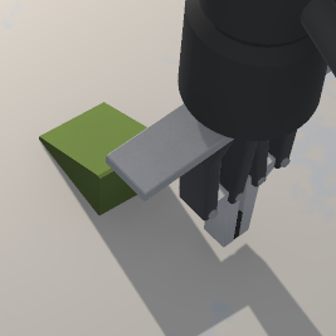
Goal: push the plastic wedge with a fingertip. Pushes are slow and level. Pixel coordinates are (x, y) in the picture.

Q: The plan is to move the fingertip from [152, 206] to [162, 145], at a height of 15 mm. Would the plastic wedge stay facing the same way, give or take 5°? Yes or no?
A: No
